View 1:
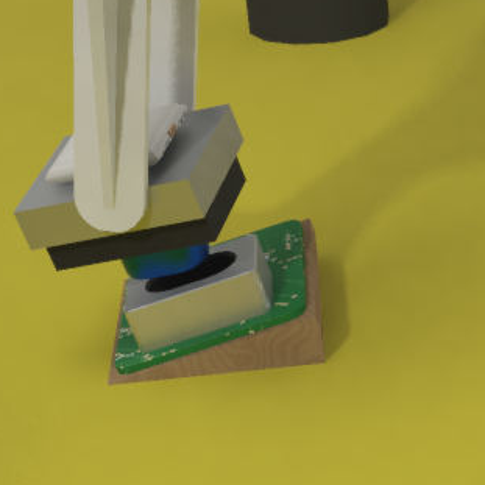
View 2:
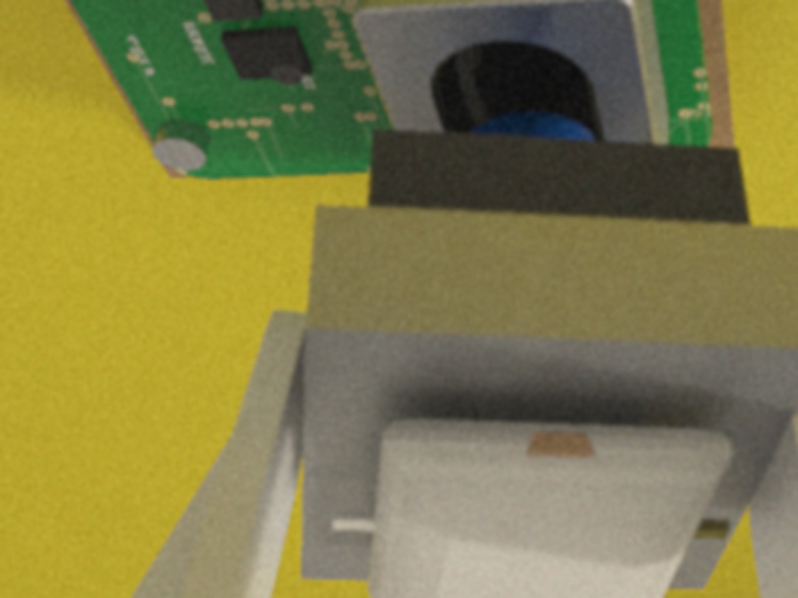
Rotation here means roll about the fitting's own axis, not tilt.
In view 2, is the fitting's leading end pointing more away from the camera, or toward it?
Away
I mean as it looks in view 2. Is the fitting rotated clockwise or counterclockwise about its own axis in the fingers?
Clockwise
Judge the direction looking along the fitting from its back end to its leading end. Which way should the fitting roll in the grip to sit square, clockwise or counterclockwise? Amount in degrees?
Counterclockwise, 2.0°
